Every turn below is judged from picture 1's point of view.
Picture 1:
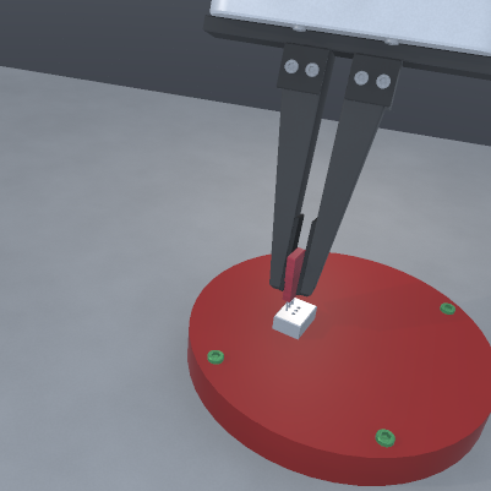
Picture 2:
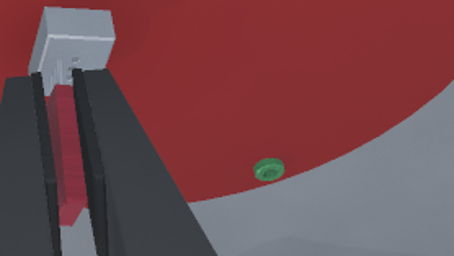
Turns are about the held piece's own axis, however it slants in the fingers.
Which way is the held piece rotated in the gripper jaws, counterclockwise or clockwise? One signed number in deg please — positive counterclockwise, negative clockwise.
-16
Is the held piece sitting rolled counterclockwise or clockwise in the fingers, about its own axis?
Clockwise
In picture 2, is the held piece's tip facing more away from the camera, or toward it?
Away
